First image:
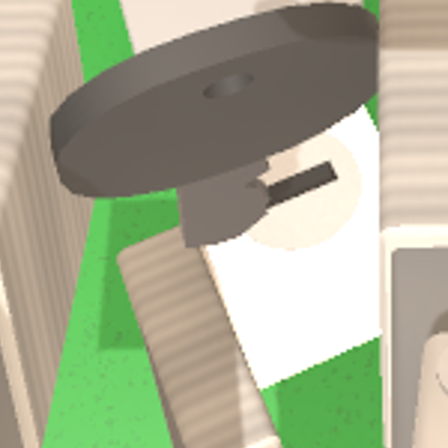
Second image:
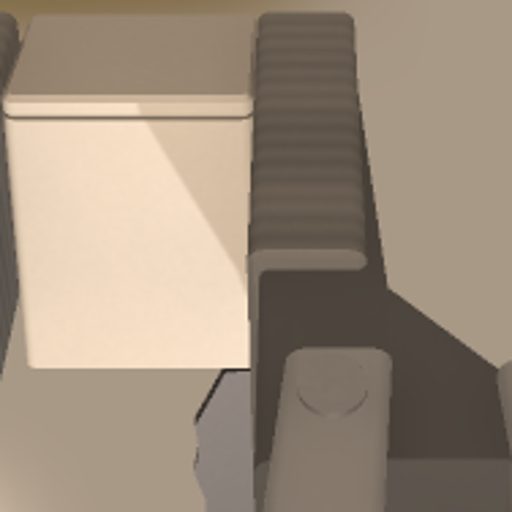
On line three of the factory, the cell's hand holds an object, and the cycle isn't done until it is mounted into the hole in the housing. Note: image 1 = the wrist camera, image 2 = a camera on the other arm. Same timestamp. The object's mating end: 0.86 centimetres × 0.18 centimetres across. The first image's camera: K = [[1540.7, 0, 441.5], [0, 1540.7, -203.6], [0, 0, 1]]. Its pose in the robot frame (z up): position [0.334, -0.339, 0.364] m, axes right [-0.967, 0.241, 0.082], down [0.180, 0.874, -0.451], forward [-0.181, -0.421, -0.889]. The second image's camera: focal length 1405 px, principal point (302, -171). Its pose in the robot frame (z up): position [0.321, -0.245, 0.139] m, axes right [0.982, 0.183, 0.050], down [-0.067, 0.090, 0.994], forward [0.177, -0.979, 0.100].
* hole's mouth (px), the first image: (293, 186)
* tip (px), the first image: (224, 232)
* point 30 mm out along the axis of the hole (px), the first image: (273, 27)
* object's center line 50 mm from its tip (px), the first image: (222, 56)
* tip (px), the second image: (239, 366)
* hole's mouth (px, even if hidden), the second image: (149, 312)
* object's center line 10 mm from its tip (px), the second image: (239, 464)
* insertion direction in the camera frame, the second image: [0.00, -0.93, -0.37]
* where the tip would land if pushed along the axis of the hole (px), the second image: (238, 338)
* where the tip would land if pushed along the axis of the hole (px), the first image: (227, 247)
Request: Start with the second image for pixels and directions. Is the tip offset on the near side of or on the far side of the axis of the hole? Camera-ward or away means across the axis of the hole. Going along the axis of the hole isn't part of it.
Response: near side
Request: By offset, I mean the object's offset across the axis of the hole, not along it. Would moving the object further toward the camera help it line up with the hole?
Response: No
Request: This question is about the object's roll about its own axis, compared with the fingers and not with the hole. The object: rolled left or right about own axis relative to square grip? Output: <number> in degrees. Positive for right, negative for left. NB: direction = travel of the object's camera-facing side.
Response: -20
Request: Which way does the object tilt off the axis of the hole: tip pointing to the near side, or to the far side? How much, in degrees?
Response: far side, 14°
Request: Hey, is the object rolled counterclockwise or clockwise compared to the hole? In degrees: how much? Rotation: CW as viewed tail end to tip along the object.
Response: clockwise, 4°
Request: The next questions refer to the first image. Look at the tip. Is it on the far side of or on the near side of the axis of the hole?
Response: near side
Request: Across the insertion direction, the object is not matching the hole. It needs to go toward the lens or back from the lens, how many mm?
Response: Back from the lens, 5.4 mm.
